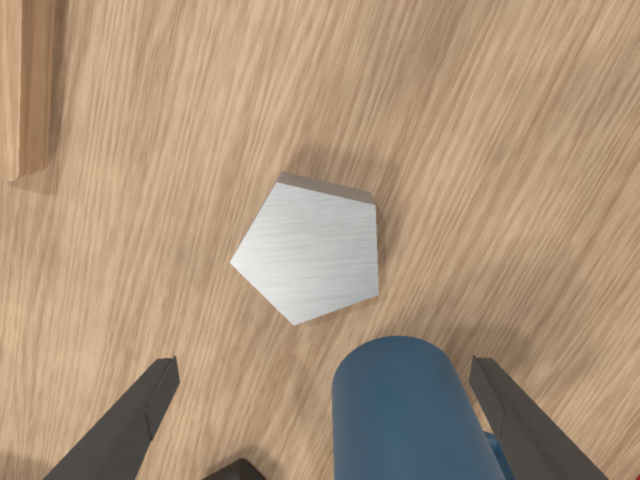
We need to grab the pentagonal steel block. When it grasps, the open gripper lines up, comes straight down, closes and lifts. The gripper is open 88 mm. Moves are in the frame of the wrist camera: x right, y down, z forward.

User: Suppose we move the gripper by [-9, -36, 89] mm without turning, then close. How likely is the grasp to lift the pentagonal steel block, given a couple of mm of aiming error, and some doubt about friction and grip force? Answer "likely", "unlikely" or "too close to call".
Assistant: likely

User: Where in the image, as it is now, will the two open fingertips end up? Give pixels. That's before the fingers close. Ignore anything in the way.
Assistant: [219, 245] and [391, 245]
